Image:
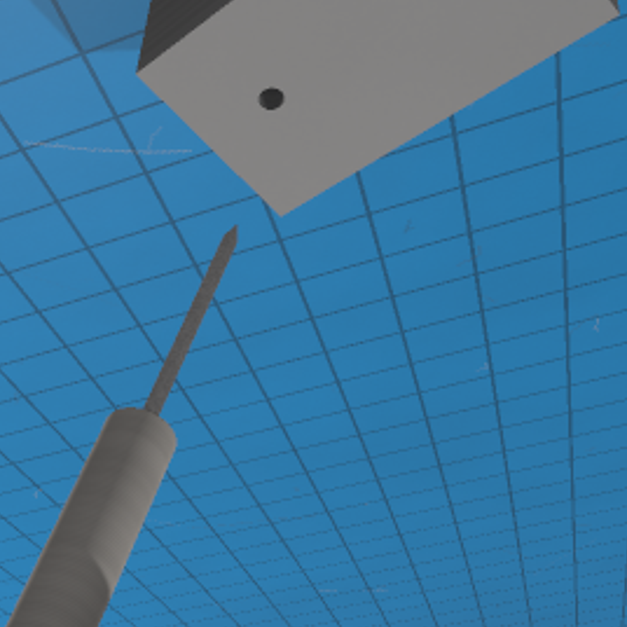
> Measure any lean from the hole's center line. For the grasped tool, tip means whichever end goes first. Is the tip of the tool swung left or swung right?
It's swung right.

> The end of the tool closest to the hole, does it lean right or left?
It leans right.

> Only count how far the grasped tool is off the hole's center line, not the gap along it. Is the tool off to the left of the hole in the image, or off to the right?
It's off to the left.

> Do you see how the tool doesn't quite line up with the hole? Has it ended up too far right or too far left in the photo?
It's ended up too far left.

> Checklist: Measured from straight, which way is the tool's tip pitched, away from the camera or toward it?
The tip is pitched 3° away from the camera.

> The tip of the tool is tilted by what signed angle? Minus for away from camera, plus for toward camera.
-3°

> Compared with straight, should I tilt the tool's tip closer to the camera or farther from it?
Closer to the camera.
